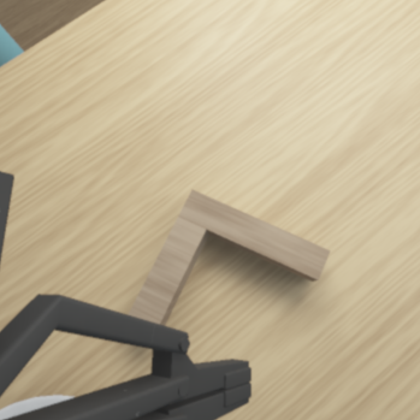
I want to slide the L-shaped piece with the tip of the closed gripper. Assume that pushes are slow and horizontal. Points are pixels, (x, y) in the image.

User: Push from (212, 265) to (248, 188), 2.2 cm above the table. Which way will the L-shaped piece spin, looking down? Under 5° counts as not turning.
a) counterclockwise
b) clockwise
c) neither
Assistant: c
